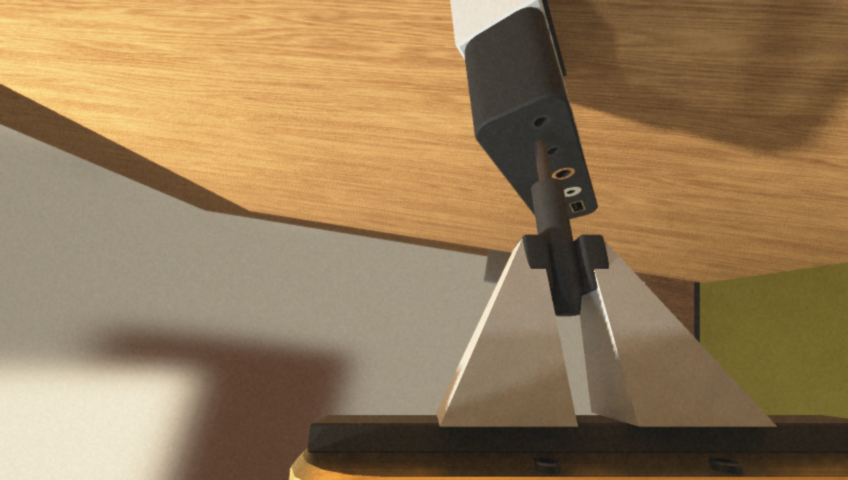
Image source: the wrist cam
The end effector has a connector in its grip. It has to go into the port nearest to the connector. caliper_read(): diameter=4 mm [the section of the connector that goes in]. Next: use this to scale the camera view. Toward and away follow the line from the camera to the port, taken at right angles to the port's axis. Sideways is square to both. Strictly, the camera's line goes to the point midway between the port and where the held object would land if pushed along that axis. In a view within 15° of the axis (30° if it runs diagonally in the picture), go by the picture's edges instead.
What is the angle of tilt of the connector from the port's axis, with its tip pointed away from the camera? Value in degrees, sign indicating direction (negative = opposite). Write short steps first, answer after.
If it were straight, the connector would be seen about 55° from end-on
It's seen about 54° from end-on
Its back end leans 55 - 54 = 1° towards the camera, so its tip points away from the camera
So: 1
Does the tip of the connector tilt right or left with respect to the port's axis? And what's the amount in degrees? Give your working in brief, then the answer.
Tip at (539, 141)
50 mm back along its center line: (562, 281)
If it were straight, that would be at (570, 281)
The difference has a component of 7.6 px left
At about 3.71 px/mm, that's 7.6 / 3.71 = 2.0 mm
Its back end leans asin(2.0 / 50) = 2° that way, so its tip points right
So: Right, 2 deg
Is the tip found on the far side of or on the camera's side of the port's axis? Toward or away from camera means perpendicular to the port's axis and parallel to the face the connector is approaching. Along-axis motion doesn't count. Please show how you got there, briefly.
Tip at (539, 141), port at (540, 121)
Gap along the axis ≈ 6.6 mm
Pushed straight in, it lands at (536, 126)
Its miss has a component of 3.1 px away from the camera
Scale that way ≈ 1.79 px/mm
Offset = 3.1 / 1.79 = 1.7 mm
So: Far side
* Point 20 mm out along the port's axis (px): (551, 170)
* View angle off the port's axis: 52 deg
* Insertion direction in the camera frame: [-0.05, -0.93, 0.37]
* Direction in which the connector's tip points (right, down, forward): [0.00, -0.93, 0.37]
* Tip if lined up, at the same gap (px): (544, 137)
